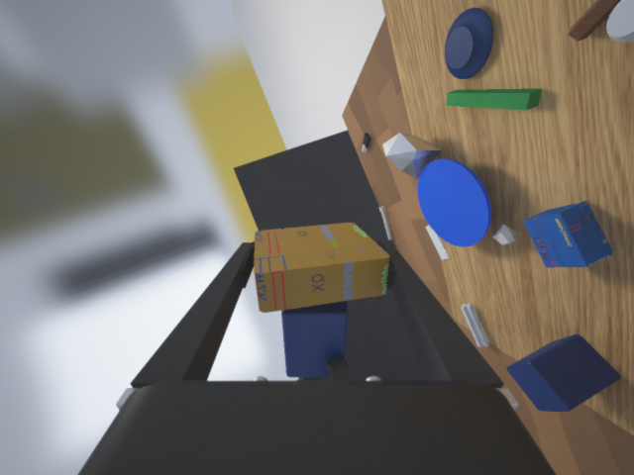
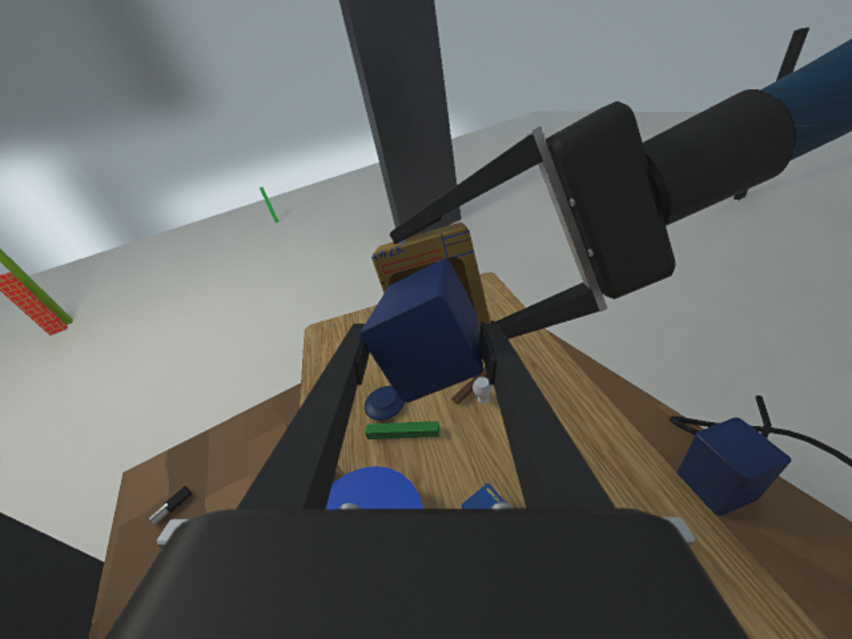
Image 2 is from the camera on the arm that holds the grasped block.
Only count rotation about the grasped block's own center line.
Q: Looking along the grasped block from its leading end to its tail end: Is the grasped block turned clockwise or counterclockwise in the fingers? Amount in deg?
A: clockwise, 28°

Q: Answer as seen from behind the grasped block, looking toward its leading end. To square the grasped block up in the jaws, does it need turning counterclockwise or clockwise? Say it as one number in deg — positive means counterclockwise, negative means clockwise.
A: -28

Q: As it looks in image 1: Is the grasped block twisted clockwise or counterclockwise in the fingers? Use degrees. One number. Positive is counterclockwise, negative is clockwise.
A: -28
